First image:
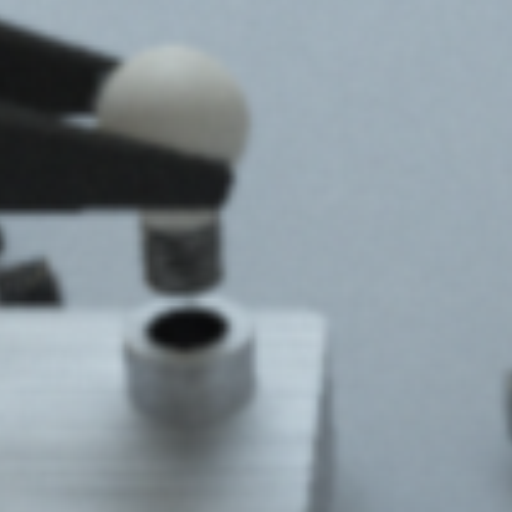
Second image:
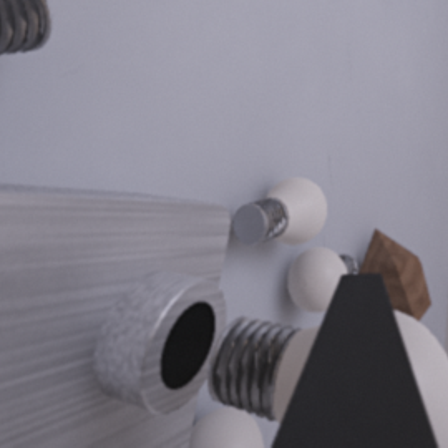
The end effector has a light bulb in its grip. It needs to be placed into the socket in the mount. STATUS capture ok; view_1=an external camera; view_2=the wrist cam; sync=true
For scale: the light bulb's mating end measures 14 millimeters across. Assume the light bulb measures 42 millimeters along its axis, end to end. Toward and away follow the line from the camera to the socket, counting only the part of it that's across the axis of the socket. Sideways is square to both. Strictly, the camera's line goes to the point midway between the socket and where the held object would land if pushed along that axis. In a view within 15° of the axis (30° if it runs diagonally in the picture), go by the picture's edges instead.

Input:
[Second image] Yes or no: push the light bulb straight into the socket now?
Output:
Yes. It's lined up and straight, so push it straight in.
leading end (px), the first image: (184, 280)
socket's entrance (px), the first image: (187, 328)
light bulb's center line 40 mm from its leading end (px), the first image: (168, 68)
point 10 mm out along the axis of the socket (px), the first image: (183, 278)
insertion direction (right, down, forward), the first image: [0.10, 0.86, 0.50]
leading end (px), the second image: (231, 357)
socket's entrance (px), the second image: (190, 343)
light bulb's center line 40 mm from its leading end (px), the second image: (443, 416)
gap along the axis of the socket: 9.8 mm
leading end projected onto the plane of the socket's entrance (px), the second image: (190, 345)
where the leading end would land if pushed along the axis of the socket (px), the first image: (188, 329)
